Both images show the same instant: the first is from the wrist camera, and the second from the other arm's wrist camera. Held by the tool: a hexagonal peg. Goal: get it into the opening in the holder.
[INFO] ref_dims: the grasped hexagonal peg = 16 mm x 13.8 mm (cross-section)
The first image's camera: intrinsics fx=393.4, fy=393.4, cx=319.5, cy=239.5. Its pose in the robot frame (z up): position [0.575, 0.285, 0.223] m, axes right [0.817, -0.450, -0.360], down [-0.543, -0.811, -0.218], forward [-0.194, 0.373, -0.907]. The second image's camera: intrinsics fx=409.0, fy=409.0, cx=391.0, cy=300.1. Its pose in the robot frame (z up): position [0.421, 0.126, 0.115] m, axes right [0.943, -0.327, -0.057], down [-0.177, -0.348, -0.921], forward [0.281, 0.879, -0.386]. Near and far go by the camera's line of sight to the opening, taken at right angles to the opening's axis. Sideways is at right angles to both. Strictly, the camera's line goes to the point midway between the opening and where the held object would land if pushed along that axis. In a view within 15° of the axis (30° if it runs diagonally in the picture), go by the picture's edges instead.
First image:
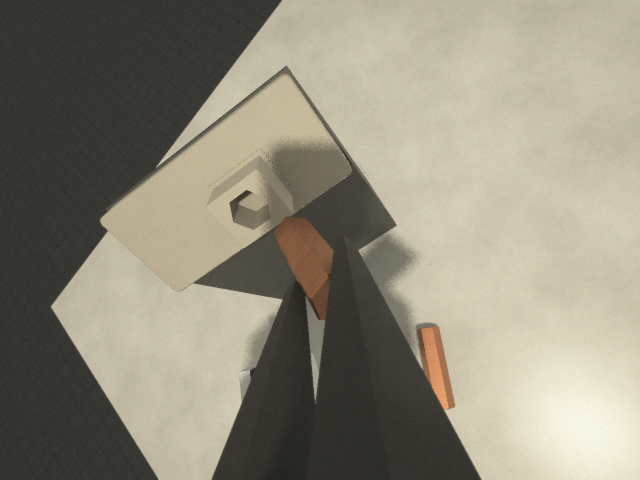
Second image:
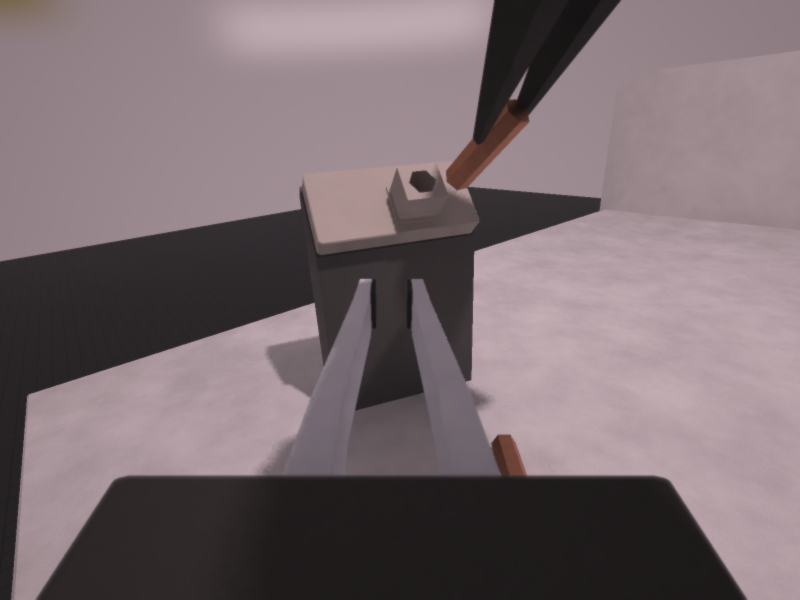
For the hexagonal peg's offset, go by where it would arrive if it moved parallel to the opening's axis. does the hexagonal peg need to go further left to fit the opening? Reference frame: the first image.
yes
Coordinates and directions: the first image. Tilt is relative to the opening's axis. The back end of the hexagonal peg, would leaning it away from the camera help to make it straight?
Yes
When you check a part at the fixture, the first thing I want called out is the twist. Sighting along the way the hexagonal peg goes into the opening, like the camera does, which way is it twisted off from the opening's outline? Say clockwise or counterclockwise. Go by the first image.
counterclockwise
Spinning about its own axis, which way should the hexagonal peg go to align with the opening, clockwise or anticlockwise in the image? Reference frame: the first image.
It should go clockwise.
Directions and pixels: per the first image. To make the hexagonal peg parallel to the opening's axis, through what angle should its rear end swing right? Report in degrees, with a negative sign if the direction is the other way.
-10.7
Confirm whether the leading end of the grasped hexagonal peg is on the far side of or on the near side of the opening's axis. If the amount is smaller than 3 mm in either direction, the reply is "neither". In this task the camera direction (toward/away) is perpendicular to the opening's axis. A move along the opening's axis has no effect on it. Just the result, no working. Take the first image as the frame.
neither
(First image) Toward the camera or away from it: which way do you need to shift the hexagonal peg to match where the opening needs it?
Toward
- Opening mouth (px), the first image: [250, 210]
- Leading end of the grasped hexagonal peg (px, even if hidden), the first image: [292, 233]
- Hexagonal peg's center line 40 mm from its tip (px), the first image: [321, 276]
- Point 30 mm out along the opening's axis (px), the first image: [244, 242]
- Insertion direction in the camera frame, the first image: [-0.09, -0.45, 0.89]
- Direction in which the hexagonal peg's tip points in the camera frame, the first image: [-0.28, -0.34, 0.90]
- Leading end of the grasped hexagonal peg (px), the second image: [455, 180]
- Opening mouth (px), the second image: [422, 181]
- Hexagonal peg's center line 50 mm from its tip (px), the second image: [511, 117]
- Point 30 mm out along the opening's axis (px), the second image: [437, 147]
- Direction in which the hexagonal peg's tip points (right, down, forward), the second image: [-0.41, 0.37, 0.83]
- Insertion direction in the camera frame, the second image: [-0.20, 0.37, 0.91]
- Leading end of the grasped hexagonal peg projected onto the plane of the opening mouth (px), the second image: [446, 196]
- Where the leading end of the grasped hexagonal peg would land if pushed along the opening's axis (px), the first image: [291, 217]
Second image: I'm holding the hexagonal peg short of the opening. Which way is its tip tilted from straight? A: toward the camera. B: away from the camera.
A
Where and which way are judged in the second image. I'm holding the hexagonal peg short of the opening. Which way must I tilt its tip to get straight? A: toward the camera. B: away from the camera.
B
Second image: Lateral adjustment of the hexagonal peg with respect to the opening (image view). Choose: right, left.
Left
